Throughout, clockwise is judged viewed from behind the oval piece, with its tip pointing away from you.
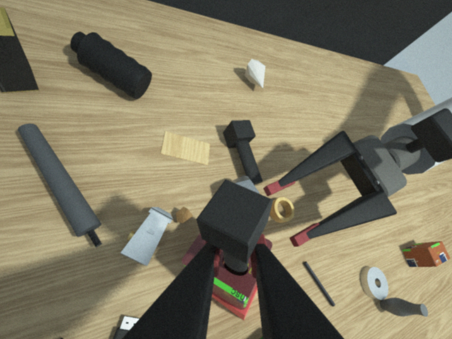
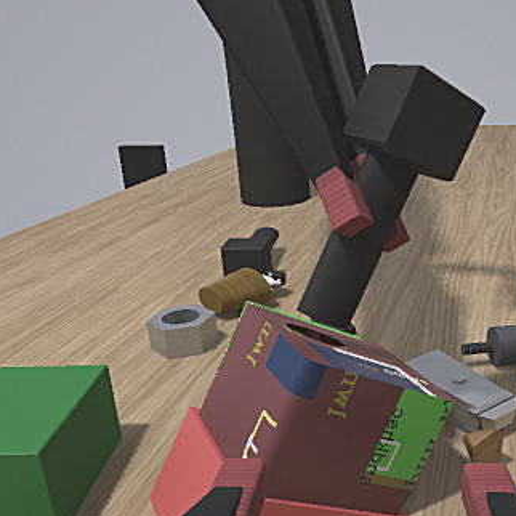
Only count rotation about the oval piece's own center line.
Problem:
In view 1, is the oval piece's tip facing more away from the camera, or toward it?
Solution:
Away

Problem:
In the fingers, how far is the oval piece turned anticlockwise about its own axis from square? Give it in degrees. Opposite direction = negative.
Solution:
-28
